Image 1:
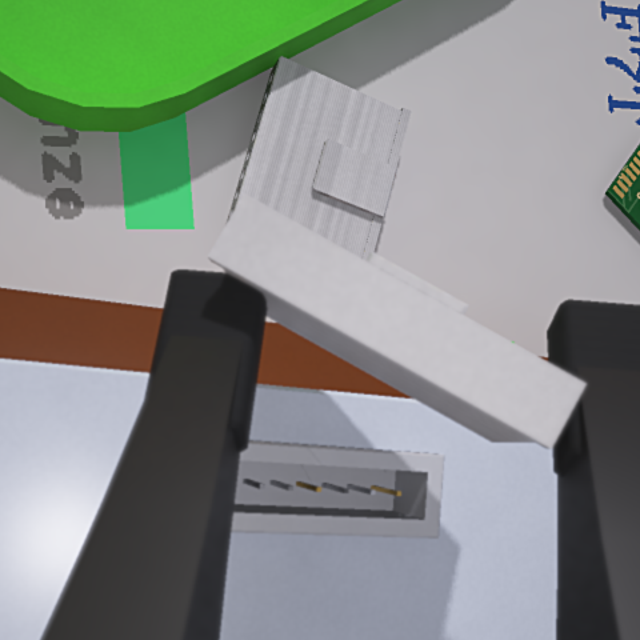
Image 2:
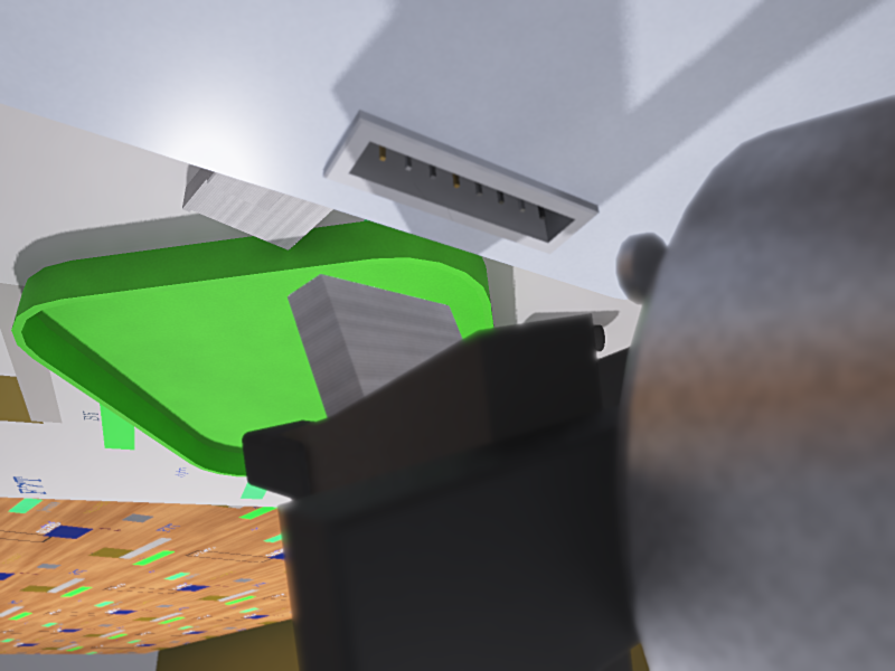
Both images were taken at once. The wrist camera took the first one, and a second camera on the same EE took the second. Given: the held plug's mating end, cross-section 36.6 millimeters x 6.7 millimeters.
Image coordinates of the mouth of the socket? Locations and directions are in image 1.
(308, 489)
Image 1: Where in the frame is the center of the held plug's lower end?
(383, 353)
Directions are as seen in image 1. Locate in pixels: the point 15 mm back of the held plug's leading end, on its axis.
(389, 339)
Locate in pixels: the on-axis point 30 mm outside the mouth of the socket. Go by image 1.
(394, 516)
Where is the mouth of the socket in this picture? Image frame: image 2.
(469, 197)
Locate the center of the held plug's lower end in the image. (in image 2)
(378, 300)
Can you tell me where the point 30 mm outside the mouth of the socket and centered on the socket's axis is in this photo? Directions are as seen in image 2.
(487, 373)
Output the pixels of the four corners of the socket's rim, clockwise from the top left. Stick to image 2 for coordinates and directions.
(369, 141), (575, 219), (548, 243), (348, 173)
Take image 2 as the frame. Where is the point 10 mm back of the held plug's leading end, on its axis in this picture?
(398, 355)
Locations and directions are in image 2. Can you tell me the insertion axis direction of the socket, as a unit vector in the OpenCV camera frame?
[-0.07, -0.87, 0.49]
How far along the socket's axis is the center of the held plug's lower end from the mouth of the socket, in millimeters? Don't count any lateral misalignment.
9.1 mm
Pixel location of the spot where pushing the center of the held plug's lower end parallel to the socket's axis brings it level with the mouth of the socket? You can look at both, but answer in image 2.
(377, 254)
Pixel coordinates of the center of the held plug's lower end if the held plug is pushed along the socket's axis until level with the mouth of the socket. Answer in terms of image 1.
(359, 358)
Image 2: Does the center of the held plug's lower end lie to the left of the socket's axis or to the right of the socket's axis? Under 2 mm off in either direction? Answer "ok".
left
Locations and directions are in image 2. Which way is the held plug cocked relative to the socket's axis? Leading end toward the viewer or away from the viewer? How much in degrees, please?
12 deg toward
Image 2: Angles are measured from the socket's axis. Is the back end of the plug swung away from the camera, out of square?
Yes
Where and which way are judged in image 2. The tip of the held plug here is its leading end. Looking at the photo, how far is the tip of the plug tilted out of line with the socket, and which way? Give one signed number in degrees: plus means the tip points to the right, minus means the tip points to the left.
-17°
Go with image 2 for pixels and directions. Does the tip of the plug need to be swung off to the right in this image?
Yes.
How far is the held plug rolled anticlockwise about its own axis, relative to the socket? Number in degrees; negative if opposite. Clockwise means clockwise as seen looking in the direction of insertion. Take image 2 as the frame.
-25
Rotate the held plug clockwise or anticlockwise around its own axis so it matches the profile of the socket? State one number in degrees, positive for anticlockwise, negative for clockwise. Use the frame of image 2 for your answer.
25
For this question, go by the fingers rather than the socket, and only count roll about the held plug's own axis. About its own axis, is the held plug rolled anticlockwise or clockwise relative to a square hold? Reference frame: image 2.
clockwise
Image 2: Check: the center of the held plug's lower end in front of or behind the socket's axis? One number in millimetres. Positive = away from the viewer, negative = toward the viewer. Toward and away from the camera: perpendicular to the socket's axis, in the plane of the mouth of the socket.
13.3
